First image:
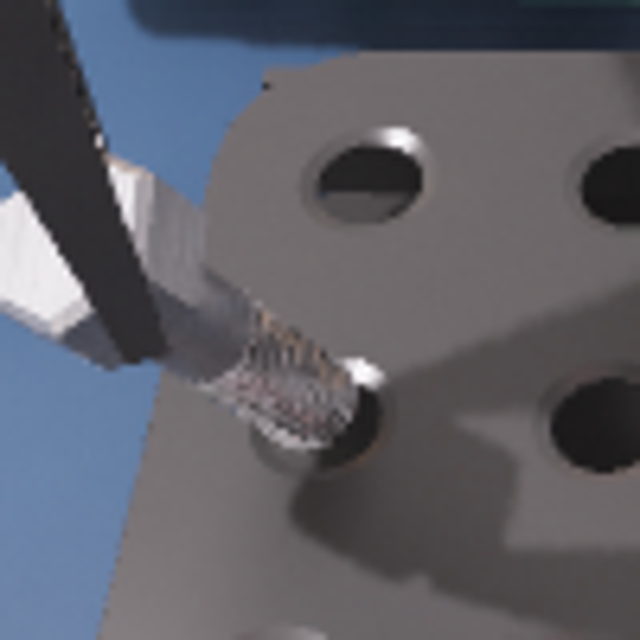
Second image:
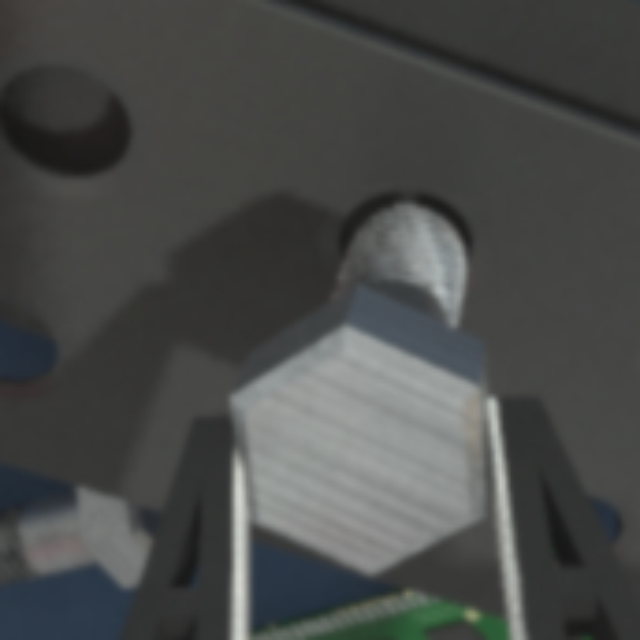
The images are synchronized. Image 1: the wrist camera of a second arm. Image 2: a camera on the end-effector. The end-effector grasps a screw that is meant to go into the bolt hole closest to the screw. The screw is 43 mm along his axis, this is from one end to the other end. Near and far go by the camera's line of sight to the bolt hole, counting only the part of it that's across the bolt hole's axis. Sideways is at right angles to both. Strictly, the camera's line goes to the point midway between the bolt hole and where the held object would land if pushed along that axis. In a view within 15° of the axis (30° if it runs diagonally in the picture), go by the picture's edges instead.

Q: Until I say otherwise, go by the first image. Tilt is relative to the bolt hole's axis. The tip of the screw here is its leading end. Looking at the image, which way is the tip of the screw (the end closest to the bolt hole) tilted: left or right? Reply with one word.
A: right
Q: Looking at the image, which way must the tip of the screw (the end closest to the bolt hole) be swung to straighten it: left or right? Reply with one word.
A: left
